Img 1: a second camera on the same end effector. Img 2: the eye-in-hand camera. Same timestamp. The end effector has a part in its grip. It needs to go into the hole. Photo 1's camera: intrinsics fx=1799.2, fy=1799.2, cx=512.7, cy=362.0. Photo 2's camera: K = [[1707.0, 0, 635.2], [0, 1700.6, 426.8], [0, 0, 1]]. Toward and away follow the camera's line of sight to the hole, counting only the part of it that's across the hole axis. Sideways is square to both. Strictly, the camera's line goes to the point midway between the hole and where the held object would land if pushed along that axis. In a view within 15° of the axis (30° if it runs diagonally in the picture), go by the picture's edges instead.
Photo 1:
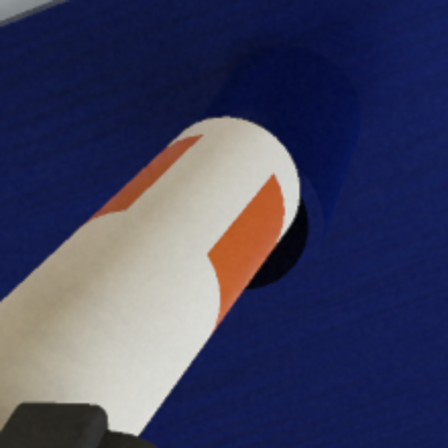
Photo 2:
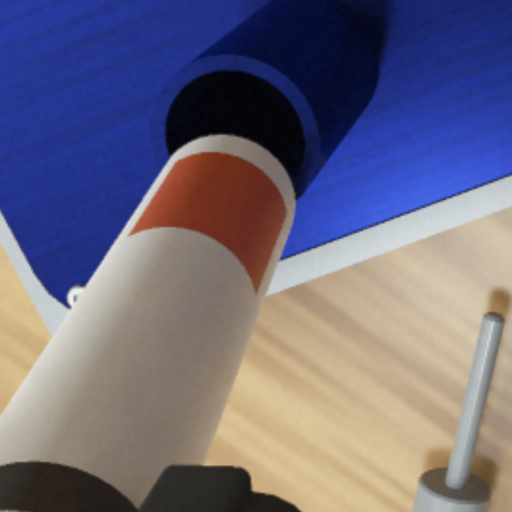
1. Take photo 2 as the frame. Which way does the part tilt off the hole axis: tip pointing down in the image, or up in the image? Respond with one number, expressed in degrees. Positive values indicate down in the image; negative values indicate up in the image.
-1
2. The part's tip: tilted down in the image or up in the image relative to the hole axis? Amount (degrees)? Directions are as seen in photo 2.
up, 1°
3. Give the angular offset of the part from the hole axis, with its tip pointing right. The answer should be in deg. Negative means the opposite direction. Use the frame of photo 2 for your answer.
-5
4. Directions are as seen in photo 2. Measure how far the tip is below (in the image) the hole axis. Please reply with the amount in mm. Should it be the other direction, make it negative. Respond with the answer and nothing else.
6.1
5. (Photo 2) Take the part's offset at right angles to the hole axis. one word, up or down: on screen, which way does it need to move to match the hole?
up
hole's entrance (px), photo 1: [237, 223]
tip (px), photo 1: [230, 186]
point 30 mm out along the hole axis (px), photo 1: [191, 318]
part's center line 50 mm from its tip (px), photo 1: [87, 348]
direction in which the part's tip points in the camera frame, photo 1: [0.10, -0.37, 0.92]
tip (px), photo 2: [226, 201]
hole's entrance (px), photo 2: [234, 139]
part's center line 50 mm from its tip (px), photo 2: [147, 359]
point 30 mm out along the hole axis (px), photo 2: [167, 208]
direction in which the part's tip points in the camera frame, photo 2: [-0.07, -0.41, 0.91]
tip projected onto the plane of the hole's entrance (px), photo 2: [236, 189]
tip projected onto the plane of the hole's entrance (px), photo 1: [237, 172]
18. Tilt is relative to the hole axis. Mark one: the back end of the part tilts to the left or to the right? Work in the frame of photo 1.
left
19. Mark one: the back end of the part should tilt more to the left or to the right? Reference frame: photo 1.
right
